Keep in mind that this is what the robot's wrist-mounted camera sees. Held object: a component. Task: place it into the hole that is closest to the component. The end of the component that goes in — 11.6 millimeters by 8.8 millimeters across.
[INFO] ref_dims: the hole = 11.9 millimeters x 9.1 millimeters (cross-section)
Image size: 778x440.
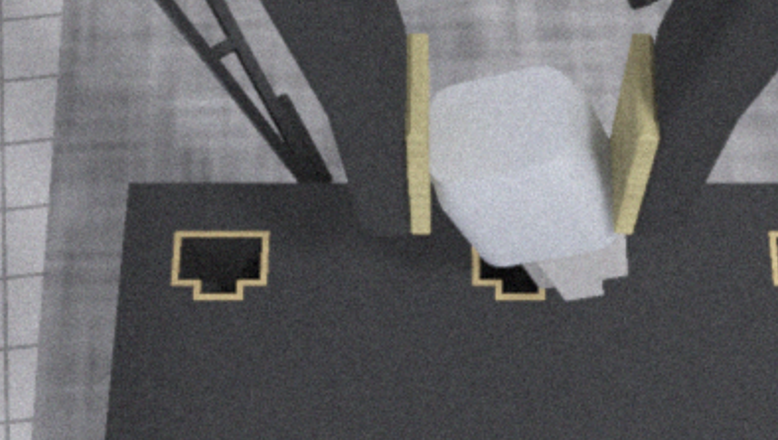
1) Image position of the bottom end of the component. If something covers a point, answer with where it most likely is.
(583, 260)

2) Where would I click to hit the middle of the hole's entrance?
(519, 258)

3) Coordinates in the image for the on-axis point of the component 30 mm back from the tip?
(510, 146)

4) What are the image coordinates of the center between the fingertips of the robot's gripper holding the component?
(520, 186)

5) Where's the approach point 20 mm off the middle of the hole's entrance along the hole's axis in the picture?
(527, 188)

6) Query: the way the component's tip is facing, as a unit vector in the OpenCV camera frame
[0.36, 0.30, 0.88]

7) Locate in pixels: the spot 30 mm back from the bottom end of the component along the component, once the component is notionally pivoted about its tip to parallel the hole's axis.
(610, 135)

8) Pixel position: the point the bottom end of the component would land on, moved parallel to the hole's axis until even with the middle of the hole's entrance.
(573, 307)

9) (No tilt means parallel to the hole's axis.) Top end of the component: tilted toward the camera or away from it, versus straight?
Toward

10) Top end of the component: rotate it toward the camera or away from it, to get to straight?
Away

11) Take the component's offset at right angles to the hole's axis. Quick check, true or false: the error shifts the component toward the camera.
True

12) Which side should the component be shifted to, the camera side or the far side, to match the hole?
The far side, 6.3 mm.

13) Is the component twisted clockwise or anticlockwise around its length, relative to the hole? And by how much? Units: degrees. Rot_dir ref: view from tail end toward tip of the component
0 deg

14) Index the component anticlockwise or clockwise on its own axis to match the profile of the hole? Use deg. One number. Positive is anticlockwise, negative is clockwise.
0

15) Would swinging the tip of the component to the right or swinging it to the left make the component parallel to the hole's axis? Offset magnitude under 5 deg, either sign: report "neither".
left

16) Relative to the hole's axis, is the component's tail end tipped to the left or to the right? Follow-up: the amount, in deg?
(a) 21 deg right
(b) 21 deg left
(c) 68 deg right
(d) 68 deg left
b

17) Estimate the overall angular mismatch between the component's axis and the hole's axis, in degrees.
21 deg
